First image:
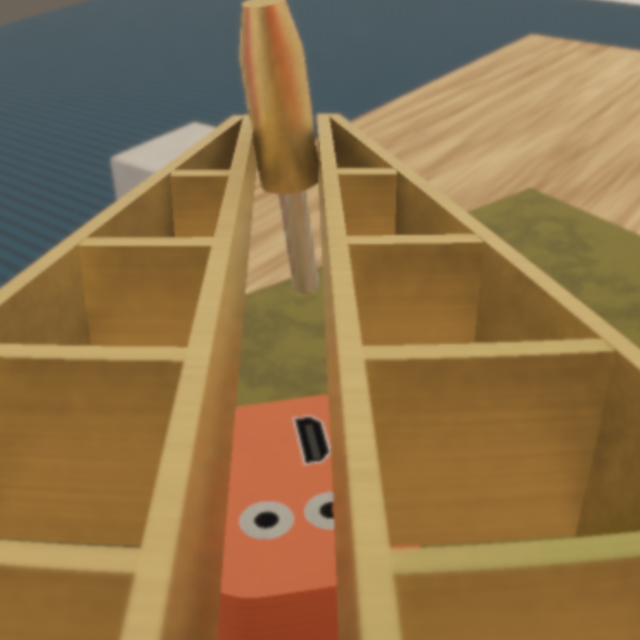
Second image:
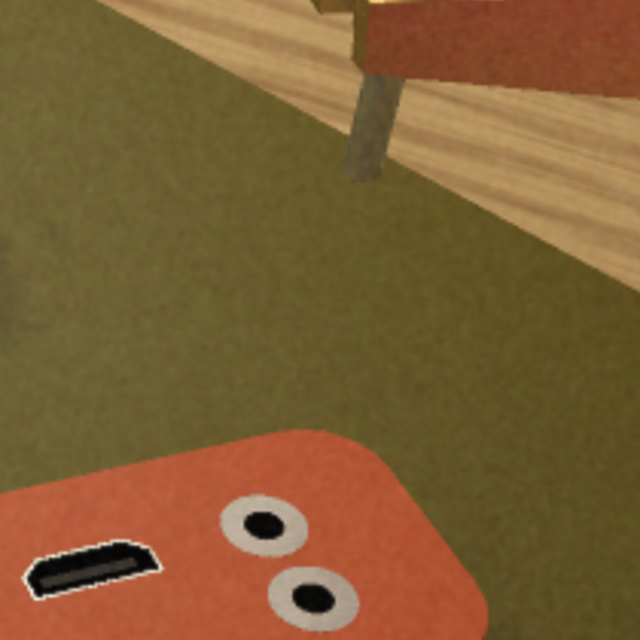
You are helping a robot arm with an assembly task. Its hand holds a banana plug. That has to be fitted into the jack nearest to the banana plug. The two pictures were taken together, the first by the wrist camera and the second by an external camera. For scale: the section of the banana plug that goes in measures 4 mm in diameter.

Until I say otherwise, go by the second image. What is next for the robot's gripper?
Swing the banana plug's tail end 3° left and 3° away from the camera, pivoting on its tip. Shift the banana plug 3.9 mm left. Then guide it straight in.
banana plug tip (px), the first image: x=306, y=289
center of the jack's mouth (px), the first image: x=331, y=510
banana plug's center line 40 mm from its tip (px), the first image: x=267, y=31
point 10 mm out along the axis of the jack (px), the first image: x=329, y=470
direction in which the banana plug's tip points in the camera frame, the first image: [0.14, 0.89, 0.43]
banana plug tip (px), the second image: x=360, y=174
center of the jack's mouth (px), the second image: x=264, y=525
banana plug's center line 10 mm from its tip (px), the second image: x=379, y=95
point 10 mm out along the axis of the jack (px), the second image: x=275, y=459
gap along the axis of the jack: 49.4 mm
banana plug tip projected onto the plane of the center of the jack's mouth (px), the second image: x=298, y=532
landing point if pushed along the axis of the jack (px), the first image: x=322, y=523
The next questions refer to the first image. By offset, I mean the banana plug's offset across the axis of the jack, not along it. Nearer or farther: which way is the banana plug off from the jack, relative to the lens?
Nearer
